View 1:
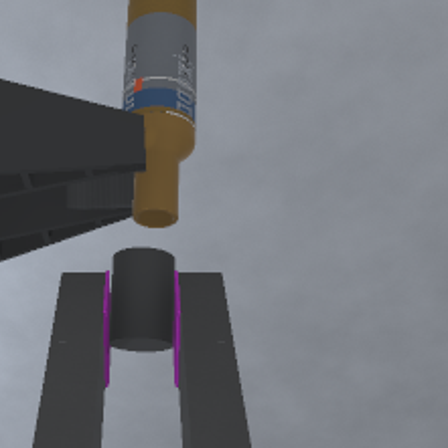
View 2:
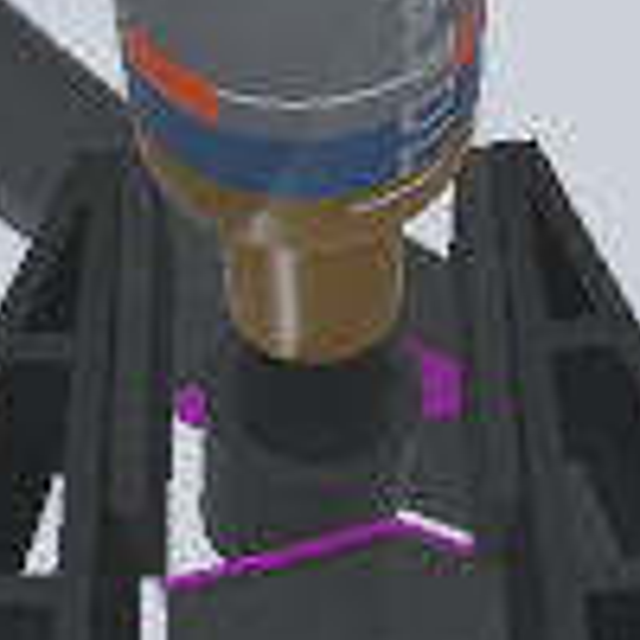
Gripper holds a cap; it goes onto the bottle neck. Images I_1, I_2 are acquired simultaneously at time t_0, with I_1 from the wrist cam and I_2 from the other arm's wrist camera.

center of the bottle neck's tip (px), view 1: (155, 218)
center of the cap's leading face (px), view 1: (144, 257)
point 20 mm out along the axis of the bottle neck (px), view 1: (152, 298)
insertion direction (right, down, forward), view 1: [0.04, -0.90, 0.43]
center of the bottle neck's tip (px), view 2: (314, 291)
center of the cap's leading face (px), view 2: (313, 389)
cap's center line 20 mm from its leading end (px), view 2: (298, 505)
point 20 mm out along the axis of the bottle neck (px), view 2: (321, 425)
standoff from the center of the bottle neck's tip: 10 mm
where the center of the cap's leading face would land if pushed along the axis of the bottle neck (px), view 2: (310, 322)
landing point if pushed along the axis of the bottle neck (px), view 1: (145, 219)
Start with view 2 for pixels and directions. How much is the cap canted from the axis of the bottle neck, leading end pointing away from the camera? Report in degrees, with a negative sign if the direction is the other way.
0.1
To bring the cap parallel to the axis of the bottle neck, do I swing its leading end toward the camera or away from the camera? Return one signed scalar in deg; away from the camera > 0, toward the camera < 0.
-0.1
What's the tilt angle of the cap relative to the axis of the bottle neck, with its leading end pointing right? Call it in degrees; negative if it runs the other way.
4.6
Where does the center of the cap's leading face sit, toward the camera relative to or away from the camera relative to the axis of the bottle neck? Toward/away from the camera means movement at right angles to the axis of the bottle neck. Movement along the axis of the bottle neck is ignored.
toward
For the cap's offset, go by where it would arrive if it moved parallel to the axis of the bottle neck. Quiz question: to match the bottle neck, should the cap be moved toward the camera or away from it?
Away from it
